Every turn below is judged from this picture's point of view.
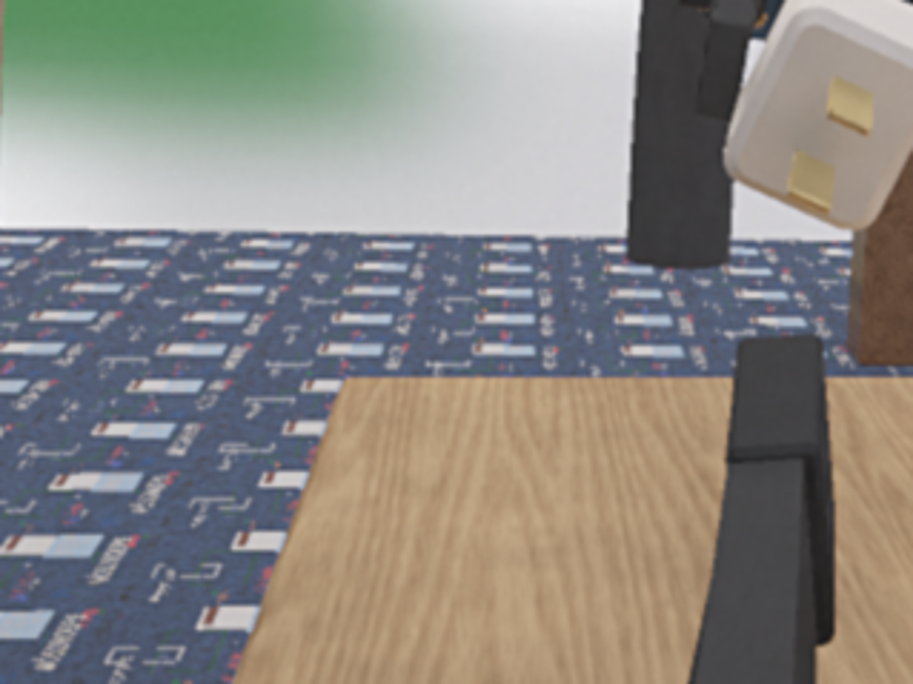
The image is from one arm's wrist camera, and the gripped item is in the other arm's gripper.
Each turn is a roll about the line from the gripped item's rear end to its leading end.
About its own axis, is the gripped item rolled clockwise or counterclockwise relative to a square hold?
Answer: Clockwise
